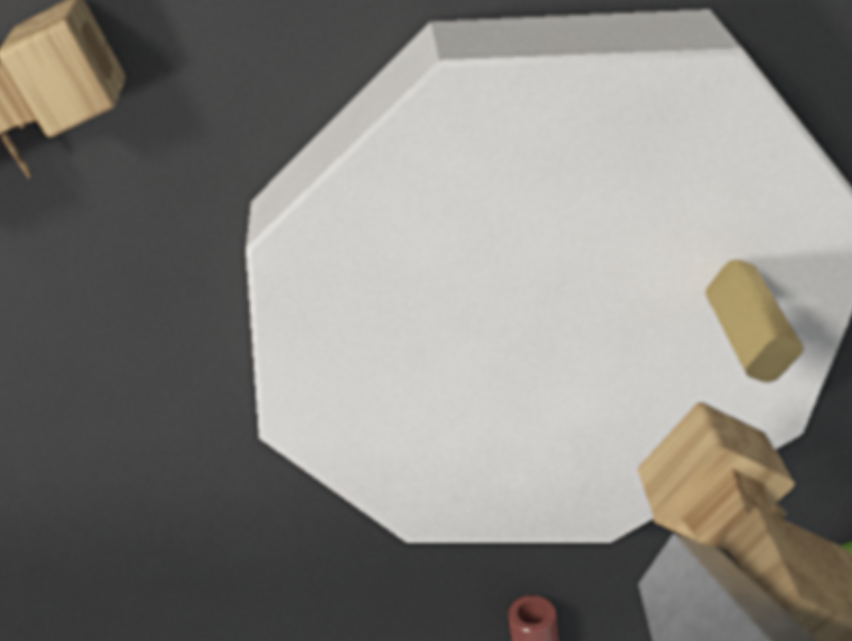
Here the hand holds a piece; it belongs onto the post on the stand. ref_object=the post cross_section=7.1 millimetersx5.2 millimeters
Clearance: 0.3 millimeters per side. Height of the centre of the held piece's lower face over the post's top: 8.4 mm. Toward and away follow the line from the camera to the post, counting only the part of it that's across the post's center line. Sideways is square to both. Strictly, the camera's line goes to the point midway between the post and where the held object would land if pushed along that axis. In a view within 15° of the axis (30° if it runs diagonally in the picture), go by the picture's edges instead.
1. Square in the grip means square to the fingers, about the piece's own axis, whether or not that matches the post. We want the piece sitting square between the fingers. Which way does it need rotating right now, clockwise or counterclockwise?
It needs rotating counterclockwise, by 5°.
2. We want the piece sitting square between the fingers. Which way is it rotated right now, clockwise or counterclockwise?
Right now it's rotated clockwise, by 5°.
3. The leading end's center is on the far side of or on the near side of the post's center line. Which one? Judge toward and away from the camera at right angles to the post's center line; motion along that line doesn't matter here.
far side
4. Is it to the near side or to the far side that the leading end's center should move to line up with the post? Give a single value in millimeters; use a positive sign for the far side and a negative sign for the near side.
-2.1
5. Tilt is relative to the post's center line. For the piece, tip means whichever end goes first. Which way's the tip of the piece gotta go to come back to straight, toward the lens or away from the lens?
Toward
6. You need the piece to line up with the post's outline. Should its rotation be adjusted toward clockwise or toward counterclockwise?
It should be adjusted toward counterclockwise.
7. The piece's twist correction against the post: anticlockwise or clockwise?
The twist correction is anticlockwise.
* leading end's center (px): (700, 451)
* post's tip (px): (774, 360)
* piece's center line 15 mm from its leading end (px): (732, 524)
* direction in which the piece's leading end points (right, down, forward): [0.11, -0.59, 0.80]
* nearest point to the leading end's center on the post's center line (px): (796, 400)
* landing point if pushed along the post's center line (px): (683, 410)
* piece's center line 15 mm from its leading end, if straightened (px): (734, 534)
